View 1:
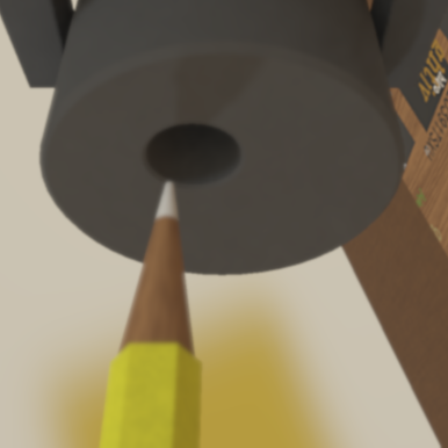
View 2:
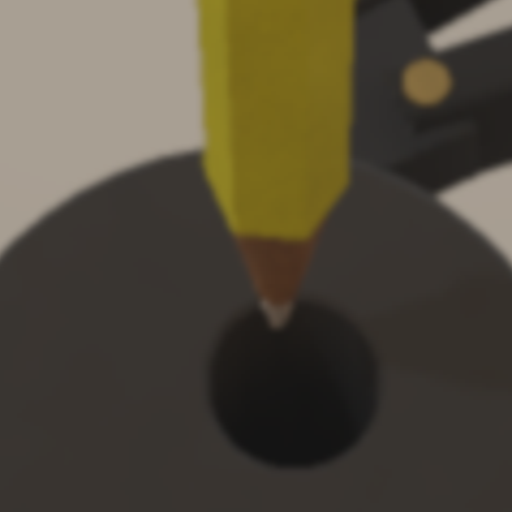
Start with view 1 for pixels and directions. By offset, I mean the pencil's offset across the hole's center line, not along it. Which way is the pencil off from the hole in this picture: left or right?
left

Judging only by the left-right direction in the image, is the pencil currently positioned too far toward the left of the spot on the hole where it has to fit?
Yes
